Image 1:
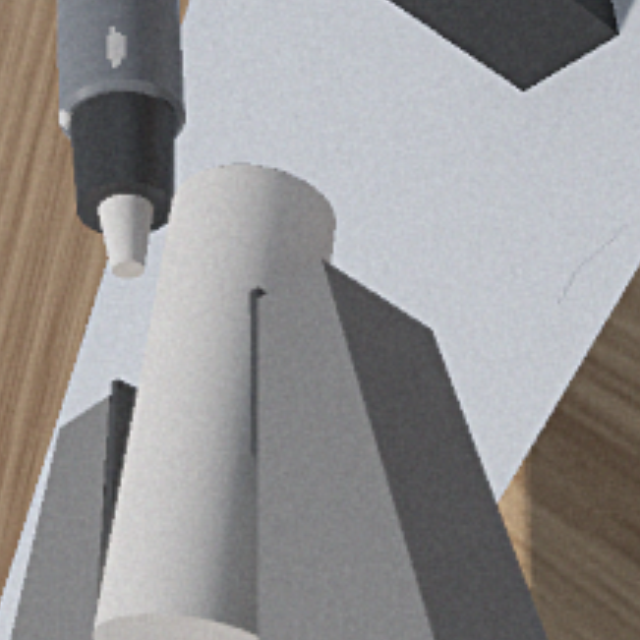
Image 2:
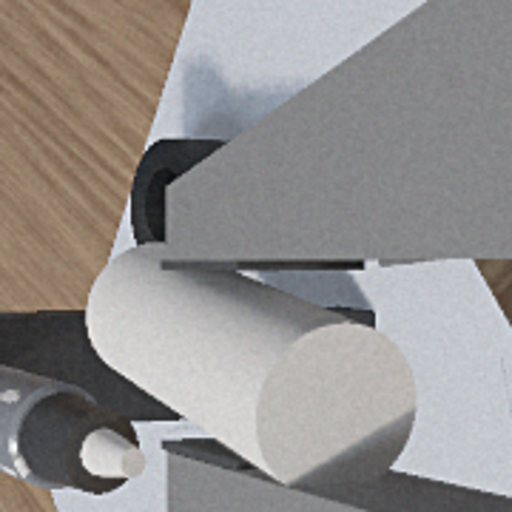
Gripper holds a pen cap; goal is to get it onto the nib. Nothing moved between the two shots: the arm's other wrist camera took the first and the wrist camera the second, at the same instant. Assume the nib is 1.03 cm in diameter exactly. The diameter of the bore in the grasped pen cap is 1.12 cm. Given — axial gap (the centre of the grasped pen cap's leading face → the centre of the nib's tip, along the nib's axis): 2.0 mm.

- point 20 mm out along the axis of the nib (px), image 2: x=242, y=500
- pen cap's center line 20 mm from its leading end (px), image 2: x=231, y=354
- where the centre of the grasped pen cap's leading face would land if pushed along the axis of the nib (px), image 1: x=252, y=193
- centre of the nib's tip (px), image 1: x=128, y=269
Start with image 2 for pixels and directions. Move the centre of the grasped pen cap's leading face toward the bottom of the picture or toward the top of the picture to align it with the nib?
down
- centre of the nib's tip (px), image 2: x=133, y=462
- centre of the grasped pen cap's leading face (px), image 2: x=150, y=310
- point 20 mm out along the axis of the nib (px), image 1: x=135, y=466
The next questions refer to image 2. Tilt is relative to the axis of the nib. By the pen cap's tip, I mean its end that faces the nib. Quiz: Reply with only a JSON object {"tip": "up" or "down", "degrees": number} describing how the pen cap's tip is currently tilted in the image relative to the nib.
{"tip": "up", "degrees": 8}
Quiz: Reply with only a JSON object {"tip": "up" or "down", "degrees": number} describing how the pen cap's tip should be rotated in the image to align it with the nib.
{"tip": "down", "degrees": 8}
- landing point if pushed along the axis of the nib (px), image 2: x=140, y=308
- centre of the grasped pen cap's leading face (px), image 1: x=254, y=213
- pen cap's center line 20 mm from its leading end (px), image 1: x=222, y=417
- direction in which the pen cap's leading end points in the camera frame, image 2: [-0.31, -0.17, 0.94]
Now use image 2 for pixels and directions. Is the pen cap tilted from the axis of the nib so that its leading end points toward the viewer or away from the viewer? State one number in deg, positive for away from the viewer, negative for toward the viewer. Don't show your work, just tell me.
+7
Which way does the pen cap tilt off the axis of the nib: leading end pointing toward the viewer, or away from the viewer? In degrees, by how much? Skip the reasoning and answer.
7 degrees away
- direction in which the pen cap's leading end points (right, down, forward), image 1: [0.13, -0.88, 0.45]
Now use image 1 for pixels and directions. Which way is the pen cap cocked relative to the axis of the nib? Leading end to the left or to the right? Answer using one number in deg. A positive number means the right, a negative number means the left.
+11
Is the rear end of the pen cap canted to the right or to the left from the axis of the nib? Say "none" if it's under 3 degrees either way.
left
